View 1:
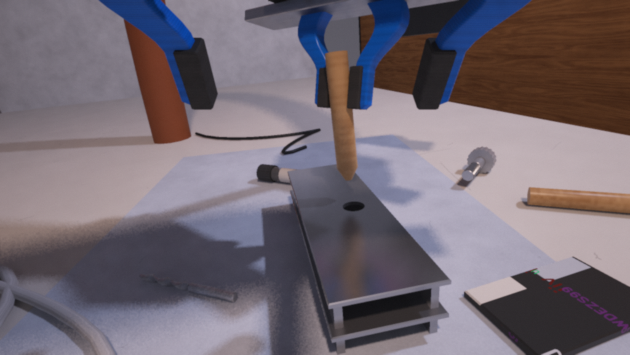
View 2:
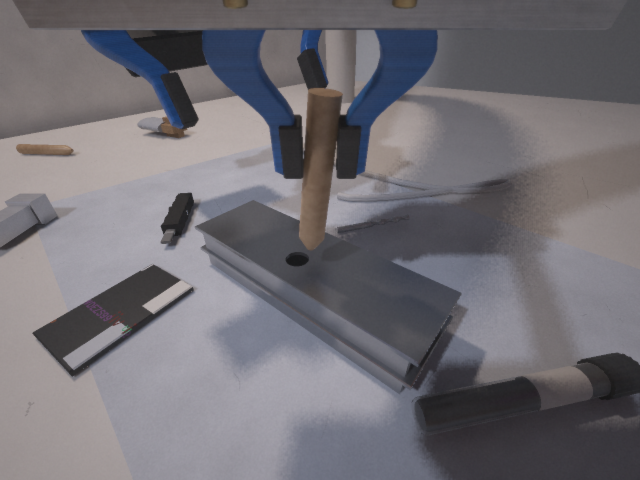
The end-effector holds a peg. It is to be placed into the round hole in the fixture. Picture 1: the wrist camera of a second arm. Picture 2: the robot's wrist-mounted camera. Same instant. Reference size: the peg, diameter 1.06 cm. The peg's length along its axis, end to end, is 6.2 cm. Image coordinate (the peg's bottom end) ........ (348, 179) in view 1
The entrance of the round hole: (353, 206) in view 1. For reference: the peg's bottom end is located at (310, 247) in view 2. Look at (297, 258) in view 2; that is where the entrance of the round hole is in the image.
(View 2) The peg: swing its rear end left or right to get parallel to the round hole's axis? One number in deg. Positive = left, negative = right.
5.0

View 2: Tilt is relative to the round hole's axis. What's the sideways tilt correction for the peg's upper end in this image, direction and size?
Left, 5.0°
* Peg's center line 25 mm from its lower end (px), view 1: (343, 130)
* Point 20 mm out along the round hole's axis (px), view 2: (295, 222)
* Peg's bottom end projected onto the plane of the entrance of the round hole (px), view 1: (349, 198)

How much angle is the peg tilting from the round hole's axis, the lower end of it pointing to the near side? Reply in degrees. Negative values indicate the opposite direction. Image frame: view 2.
-4.0

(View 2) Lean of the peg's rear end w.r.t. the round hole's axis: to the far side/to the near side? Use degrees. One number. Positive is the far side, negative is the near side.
-4.0
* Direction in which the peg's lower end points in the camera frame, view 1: [0.12, 0.96, 0.25]
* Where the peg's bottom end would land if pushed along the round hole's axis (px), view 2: (311, 267)
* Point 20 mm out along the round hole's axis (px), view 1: (351, 168)

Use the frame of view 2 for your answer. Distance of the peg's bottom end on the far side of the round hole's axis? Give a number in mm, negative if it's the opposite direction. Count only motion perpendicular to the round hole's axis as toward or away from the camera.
-6.5

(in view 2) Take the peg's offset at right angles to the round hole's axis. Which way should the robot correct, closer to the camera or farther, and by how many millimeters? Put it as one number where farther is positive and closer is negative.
+6.5 mm
